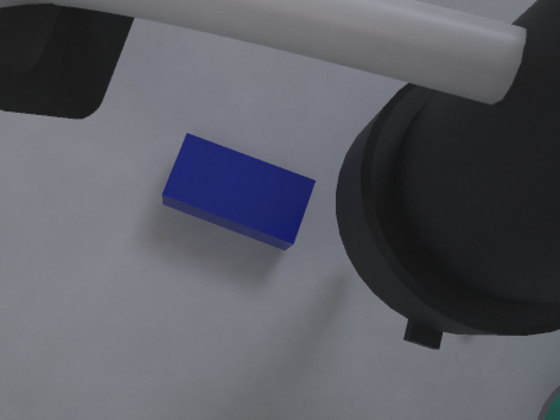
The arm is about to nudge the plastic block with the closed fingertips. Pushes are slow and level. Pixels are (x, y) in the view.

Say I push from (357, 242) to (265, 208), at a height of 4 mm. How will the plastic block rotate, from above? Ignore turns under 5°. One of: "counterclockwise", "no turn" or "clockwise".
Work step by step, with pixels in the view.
In the view, it goes mostly left.
The center of mass is at (236, 192). Projected to the push's height, it's at (235, 196).
The push's line passes through the center of mass.
Pushing left, through the center of mass, slides it with almost no turn.
Answer: no turn
